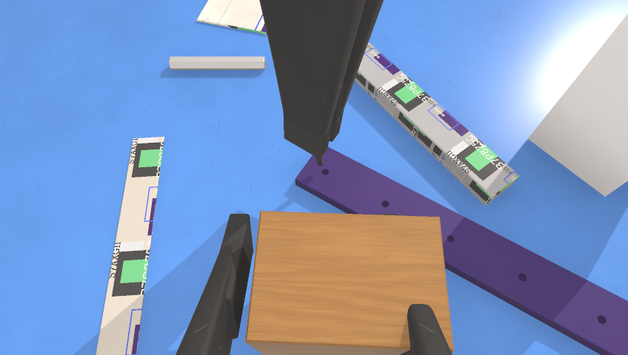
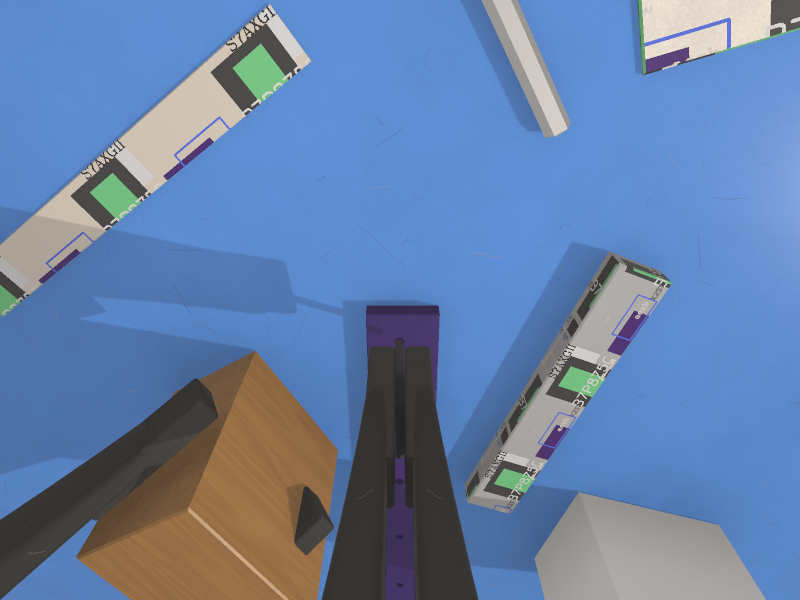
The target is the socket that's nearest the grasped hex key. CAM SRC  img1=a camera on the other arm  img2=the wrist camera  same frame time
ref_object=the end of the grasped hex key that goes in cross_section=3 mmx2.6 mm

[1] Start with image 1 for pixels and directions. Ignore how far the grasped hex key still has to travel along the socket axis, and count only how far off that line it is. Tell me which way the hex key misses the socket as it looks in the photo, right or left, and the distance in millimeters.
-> Left, 2.6 millimeters

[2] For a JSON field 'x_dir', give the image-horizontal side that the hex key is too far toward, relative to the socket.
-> left

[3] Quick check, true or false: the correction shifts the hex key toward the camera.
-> True

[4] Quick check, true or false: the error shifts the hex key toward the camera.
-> False

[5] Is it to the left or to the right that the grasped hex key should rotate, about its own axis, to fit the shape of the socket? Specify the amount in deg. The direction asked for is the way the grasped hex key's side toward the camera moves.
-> Can't tell exactly from this view: somewhere between 22 deg left and 9 deg right. A closer look or another angle would help.
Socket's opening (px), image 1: (325, 171)
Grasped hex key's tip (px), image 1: (320, 164)
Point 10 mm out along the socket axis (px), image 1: (325, 162)
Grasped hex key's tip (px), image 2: (399, 343)
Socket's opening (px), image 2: (399, 342)
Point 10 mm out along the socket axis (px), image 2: (399, 358)
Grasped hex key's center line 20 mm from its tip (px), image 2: (399, 370)
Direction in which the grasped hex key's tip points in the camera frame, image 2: [-0.01, -0.34, 0.94]
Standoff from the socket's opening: 5.2 mm
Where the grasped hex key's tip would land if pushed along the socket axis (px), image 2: (399, 335)
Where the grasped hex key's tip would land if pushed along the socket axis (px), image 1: (320, 169)
